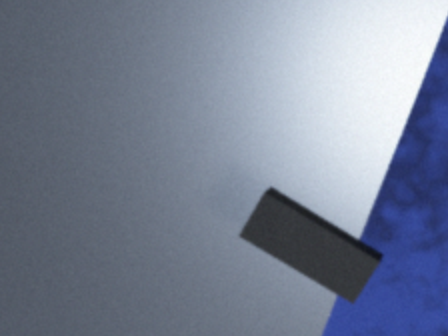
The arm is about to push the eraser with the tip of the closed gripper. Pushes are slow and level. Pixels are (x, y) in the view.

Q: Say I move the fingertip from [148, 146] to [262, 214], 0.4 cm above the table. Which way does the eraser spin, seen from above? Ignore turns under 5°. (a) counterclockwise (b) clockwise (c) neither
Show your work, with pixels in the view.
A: In the view, it goes mostly right.
The center of mass is at [312, 245].
The push's line passes through the center of mass.
Pushing right, through the center of mass, slides it with almost no turn.
Answer: c
